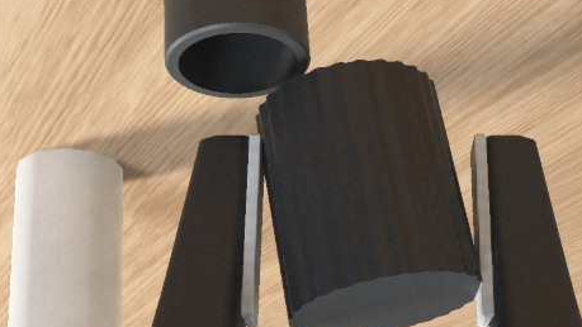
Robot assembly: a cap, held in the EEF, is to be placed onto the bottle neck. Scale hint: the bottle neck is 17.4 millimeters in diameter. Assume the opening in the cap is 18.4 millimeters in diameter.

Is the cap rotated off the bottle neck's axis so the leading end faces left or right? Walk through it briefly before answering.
Leading end at (346, 108)
20 mm back along its center line: (376, 254)
If it were straight, that would be at (360, 257)
The difference has a component of 16.4 px right
At about 8.38 px/mm, that's 16.4 / 8.38 = 2.0 mm
Its back end leans asin(2.0 / 20) = 6° that way, so its leading end points left
Answer: Left
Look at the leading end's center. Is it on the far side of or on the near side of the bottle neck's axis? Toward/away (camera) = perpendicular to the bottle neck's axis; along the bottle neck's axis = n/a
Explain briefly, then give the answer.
Leading end at (346, 108), bottle neck at (238, 64)
Gap along the axis ≈ 3.0 mm
Pushed straight on, it lands at (344, 87)
Its miss has a component of 28.9 px to the far side
Scale that way ≈ 4.02 px/mm
Offset = 28.9 / 4.02 = 7.2 mm
Answer: Far side
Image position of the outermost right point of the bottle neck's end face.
(310, 60)
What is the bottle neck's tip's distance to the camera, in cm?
11.7 cm
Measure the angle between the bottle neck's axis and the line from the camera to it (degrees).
59°
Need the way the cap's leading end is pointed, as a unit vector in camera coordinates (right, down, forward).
[-0.19, -0.91, 0.38]
